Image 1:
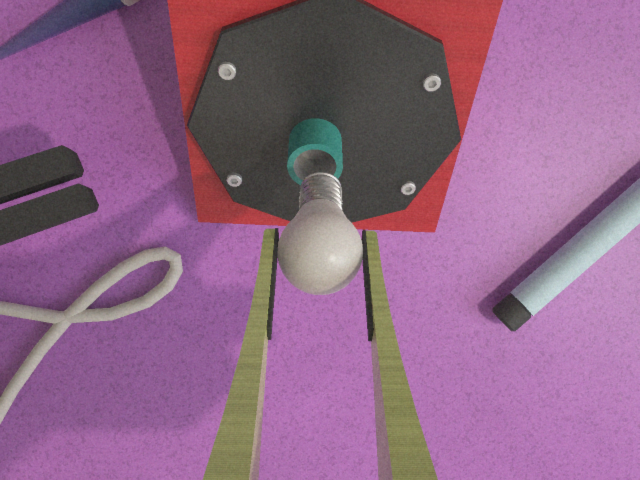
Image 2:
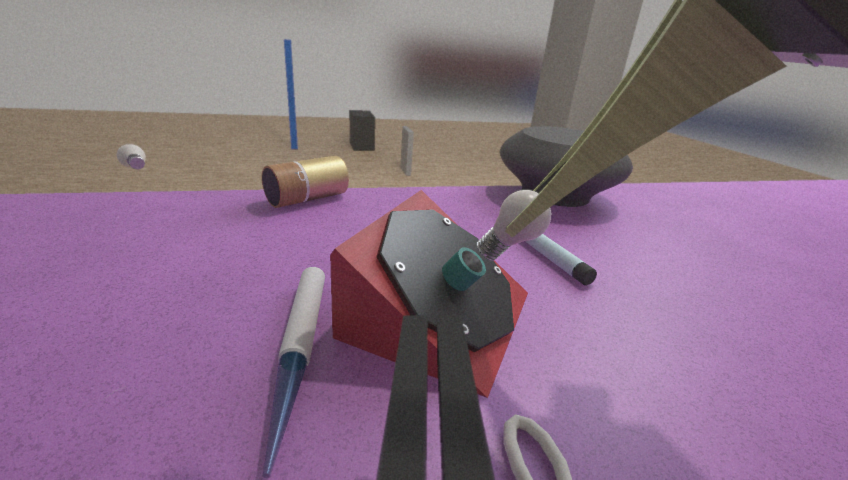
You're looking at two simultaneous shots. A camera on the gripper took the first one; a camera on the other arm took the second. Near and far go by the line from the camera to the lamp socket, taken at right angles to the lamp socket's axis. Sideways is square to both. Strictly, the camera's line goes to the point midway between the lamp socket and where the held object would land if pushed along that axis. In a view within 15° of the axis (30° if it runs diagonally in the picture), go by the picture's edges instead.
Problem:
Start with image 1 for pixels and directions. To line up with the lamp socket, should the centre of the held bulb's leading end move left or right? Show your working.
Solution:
Leading end at (320, 187), lamp socket at (315, 167)
Gap along the axis ≈ 8.1 mm
Pushed straight in, it lands at (320, 169)
Its miss has a component of 6.0 px right
Scale that way ≈ 3.4 px/mm
Offset = 6.0 / 3.4 = 1.8 mm
So: Left
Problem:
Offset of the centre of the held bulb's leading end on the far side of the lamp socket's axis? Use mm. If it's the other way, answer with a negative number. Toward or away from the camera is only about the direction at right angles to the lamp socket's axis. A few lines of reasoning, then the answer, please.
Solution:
Image 1: leading end at (320, 187), lamp socket at (315, 167)
Image 2: leading end at (486, 250), lamp socket at (472, 261)
Let g be the gap along the axis, d the offset away from image 1's camera, and s the offset to the right in image 1
s ≈ 1.8 mm
In image 1 it looks 5.7 mm out along the axis: 0.61 g + 0.79 d - 0.01 s = 5.7
In image 2 it looks 8.0 mm out along the axis: 0.86 g + 0.08 d + 0.51 s = 8.0
Solving: g = 8.1 mm, d = 0.9 mm
So: 0.9
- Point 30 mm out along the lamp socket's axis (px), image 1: (313, 239)
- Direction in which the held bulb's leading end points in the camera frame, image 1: [0.01, -0.72, 0.70]
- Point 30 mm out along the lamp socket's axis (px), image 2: (516, 220)
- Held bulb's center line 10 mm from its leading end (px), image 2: (500, 237)
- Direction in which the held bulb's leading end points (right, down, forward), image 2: [-0.56, 0.61, 0.56]
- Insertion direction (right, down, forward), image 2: [-0.57, 0.61, 0.55]
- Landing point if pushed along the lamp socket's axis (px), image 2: (474, 261)
